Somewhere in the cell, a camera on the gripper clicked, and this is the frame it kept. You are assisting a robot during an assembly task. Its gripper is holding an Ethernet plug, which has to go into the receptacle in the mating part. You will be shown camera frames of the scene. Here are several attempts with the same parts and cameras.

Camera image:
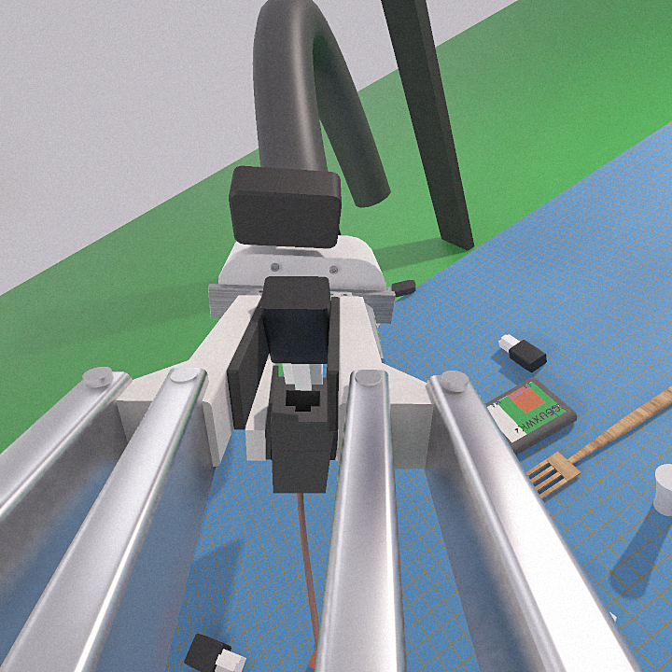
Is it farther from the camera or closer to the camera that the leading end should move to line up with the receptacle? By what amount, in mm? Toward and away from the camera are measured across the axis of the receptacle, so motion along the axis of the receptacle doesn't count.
0.0 mm
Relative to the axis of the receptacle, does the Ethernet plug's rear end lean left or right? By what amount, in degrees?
5° left
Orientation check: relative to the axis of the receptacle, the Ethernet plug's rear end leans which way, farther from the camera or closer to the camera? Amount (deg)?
10° closer

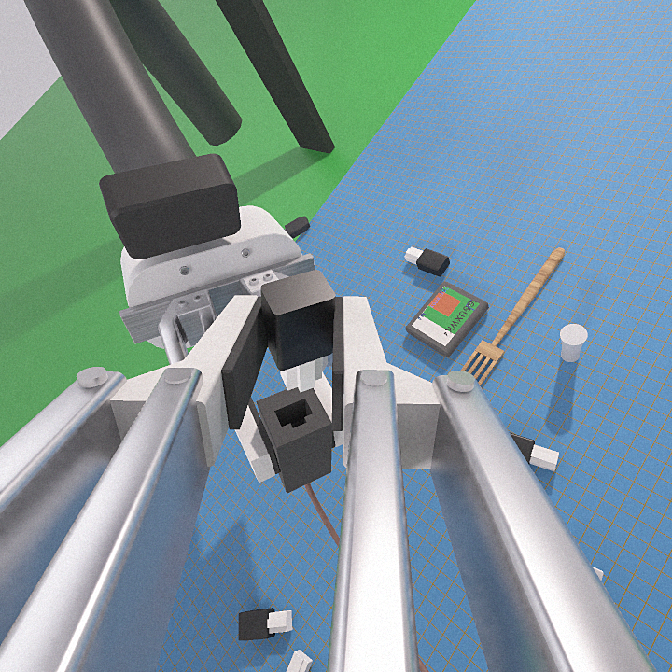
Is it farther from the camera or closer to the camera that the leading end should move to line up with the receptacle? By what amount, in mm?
2.3 mm closer
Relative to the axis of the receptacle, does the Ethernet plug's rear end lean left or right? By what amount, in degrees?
2° right
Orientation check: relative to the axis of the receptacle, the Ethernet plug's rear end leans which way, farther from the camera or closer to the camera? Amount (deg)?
0°

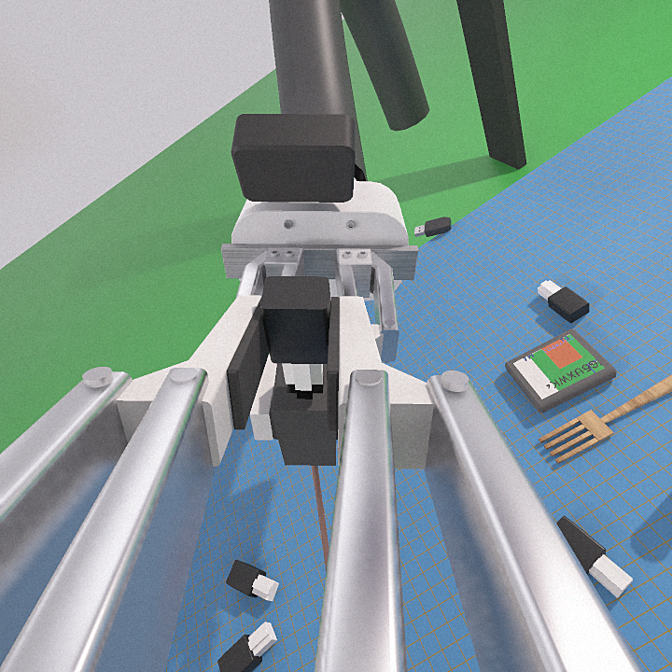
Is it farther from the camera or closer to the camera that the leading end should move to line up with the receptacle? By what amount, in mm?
0.0 mm
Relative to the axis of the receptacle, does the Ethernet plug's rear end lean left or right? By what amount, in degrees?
0°
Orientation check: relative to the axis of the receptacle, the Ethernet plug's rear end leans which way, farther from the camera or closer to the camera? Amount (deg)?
0°

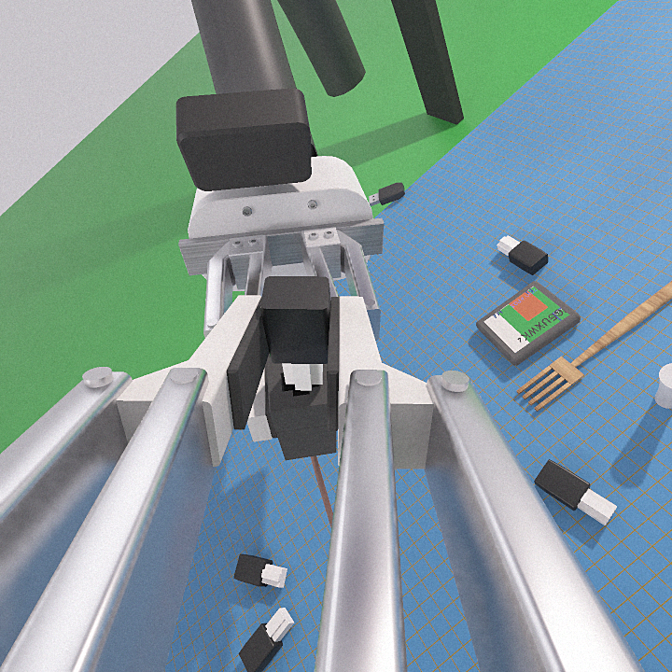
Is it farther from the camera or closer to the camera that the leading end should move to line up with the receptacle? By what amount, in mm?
0.5 mm closer
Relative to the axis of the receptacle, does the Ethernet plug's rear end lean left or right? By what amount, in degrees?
1° right
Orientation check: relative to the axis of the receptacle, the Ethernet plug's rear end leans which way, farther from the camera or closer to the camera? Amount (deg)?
4° farther
